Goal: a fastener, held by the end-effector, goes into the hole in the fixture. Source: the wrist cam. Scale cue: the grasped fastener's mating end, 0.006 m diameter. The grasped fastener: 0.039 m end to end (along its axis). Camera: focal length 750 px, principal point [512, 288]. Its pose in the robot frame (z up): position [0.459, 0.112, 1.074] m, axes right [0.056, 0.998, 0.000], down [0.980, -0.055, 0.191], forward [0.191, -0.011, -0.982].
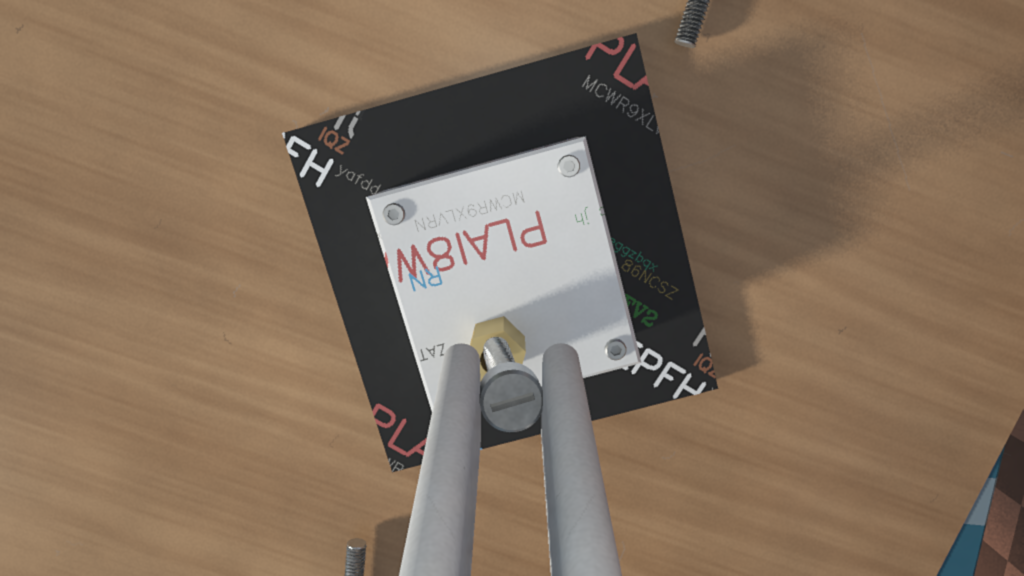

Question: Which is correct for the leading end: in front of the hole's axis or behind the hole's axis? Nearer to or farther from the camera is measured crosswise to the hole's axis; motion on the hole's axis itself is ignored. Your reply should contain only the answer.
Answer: In front

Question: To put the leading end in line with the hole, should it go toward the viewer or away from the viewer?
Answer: Away

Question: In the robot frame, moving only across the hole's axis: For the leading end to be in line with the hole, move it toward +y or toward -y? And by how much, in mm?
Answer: 0 mm

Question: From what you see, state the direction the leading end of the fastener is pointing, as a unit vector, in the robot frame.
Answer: [0.03, -0.10, -0.99]

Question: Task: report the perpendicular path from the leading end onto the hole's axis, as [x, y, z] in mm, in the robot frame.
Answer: [2.7, -0.3, 0.0]

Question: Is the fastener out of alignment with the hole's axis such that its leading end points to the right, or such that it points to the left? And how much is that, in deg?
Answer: 5 degrees left

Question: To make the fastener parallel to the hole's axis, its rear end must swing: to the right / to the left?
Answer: Left

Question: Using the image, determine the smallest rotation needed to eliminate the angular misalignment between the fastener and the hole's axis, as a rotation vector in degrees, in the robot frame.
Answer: [6, 2, 0]

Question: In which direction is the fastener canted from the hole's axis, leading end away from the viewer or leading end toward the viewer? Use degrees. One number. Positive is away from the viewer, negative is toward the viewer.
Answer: 2

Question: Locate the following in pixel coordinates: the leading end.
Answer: [495, 348]

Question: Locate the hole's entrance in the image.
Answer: [495, 360]

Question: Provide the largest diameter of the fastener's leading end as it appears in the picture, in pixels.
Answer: 25

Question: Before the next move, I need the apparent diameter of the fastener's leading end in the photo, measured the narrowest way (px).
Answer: 25

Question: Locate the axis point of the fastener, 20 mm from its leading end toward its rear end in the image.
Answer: [503, 372]

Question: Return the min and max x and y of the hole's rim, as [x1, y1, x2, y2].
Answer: [480, 345, 510, 374]

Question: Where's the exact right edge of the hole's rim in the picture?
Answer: [510, 361]

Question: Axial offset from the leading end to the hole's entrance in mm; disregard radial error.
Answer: 0 mm

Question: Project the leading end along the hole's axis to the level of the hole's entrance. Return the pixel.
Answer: [495, 348]

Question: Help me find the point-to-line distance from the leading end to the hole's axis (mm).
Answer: 3
